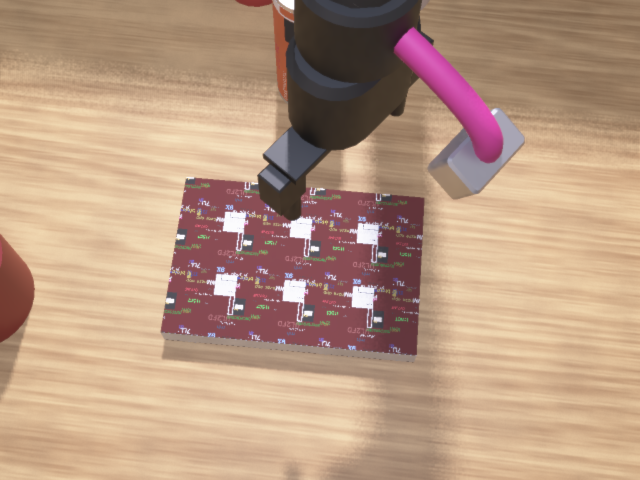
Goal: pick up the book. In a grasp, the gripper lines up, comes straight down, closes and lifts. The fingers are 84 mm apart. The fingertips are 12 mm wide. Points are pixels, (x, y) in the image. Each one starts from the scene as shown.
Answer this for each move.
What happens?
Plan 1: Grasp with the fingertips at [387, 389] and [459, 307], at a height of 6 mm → It slips out as the fingers close.
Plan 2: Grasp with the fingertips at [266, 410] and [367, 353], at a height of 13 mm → A finger hits the book on the way in.
